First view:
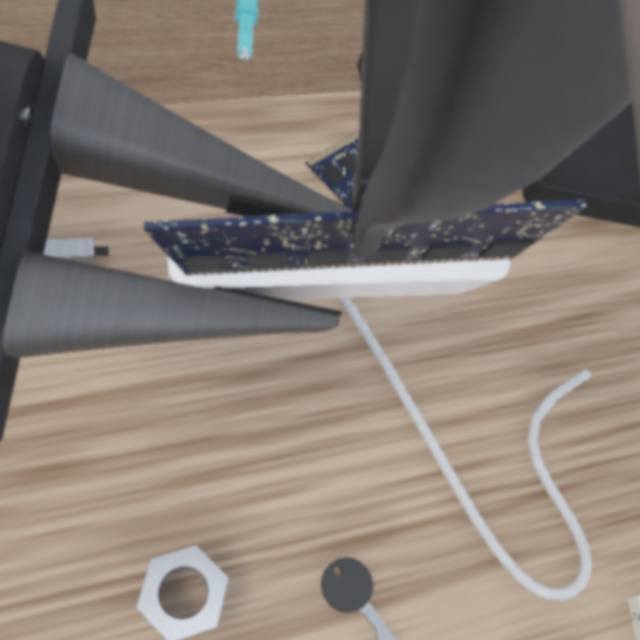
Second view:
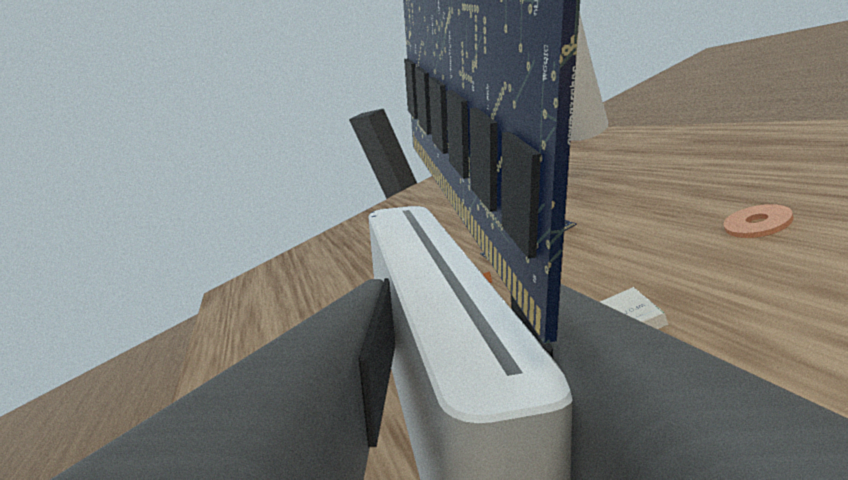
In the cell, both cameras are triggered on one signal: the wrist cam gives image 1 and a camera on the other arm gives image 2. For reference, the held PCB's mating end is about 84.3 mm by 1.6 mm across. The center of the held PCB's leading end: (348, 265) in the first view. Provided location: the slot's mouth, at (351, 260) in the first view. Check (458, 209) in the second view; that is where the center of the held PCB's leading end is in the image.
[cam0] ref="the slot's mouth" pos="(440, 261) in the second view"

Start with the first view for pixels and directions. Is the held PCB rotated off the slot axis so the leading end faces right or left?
right

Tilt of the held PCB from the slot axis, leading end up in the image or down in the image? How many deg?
down, 1.3°

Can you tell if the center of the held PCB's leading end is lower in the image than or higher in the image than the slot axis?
lower

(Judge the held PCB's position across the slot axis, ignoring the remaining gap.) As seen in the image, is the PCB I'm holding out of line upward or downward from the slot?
downward
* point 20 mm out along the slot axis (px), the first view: (368, 245)
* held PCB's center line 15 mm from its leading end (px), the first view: (352, 252)
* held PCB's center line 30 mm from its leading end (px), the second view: (453, 39)
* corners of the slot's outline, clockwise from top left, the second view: (402, 212), (410, 211), (519, 367), (503, 369)
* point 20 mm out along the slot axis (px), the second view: (435, 161)
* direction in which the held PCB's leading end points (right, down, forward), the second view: [0.06, 0.89, 0.45]
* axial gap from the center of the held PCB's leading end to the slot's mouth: 11.3 mm
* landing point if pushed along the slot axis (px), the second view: (460, 265)
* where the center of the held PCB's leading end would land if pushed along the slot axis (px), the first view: (339, 272)
